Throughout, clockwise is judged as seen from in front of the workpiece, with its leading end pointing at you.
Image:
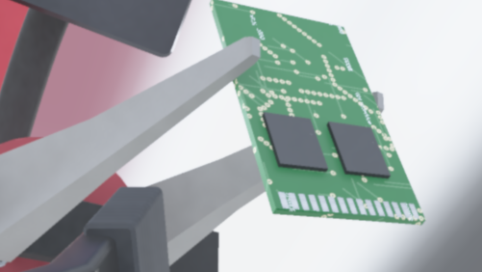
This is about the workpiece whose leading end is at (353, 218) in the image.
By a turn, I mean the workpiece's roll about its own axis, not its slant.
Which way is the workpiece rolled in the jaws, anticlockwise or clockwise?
Anticlockwise

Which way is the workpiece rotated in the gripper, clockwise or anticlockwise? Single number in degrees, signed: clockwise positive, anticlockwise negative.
-13.2
